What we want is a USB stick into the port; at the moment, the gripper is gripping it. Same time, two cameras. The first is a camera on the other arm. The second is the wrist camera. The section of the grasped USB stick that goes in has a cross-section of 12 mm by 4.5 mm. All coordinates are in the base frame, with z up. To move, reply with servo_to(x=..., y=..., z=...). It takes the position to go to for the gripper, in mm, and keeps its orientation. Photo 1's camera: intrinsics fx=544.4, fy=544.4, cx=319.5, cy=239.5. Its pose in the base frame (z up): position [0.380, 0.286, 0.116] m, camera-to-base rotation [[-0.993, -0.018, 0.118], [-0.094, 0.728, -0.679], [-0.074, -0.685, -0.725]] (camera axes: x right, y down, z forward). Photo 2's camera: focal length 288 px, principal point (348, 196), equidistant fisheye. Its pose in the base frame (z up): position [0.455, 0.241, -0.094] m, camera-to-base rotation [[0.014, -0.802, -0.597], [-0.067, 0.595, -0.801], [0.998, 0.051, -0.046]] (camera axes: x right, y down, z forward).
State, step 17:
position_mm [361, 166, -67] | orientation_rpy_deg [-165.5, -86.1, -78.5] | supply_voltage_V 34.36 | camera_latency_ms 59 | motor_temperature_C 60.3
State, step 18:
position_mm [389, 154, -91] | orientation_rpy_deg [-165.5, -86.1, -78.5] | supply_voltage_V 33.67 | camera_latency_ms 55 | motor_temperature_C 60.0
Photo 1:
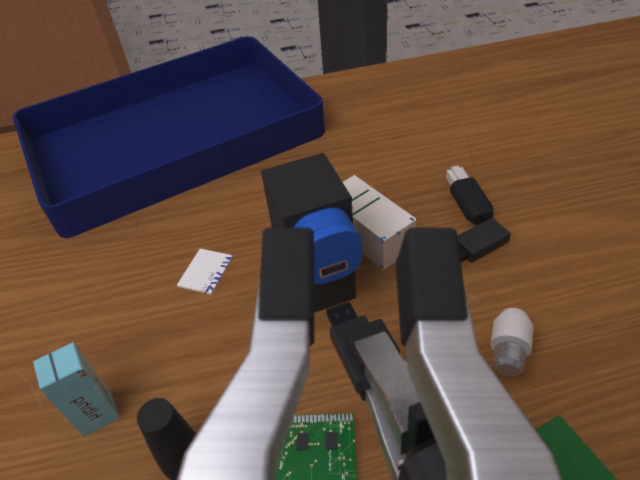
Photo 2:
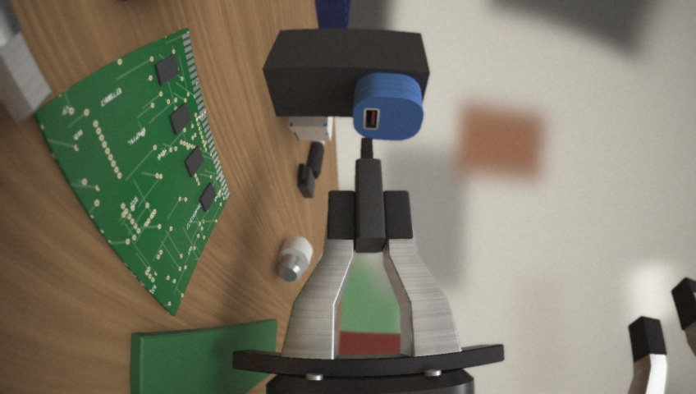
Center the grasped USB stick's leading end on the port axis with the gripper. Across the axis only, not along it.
servo_to(x=383, y=151, z=-89)
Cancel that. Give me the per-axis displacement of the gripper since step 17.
[28, -12, -24]
